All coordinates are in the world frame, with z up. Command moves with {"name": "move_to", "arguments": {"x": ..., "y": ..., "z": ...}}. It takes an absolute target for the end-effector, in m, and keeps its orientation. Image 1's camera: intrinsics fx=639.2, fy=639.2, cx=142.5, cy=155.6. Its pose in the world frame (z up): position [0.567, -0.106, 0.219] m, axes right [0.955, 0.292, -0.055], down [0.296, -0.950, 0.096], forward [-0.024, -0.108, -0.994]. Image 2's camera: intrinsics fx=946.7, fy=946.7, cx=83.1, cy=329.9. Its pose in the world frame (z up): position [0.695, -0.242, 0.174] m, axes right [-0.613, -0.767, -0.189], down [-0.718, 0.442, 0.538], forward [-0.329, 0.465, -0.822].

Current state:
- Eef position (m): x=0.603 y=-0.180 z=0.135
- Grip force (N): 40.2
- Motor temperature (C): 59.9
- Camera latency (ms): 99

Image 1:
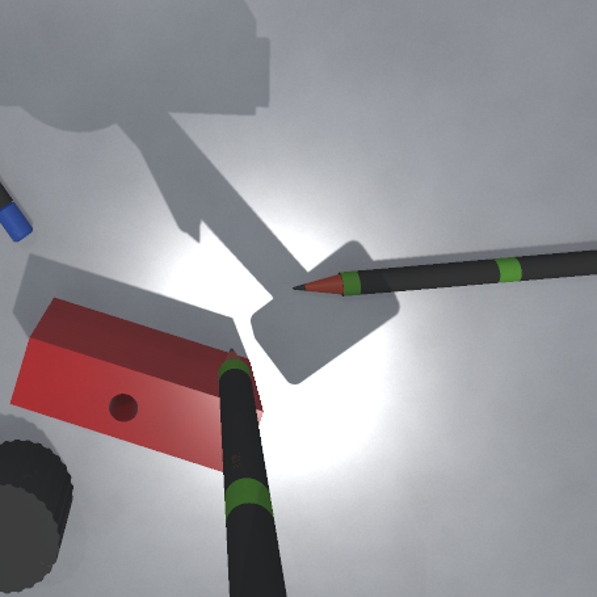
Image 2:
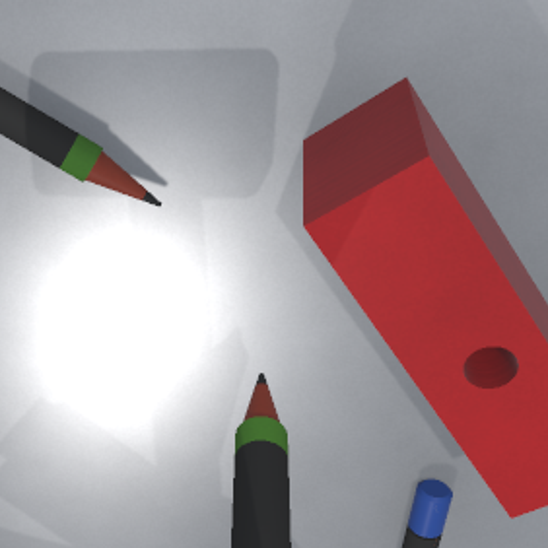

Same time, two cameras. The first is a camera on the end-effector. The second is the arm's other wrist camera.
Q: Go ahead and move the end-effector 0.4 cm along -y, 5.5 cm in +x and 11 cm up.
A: {"name": "move_to", "arguments": {"x": 0.658, "y": -0.184, "z": 0.245}}
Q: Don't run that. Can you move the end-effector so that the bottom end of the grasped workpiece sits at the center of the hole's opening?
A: {"name": "move_to", "arguments": {"x": 0.576, "y": -0.215, "z": 0.125}}
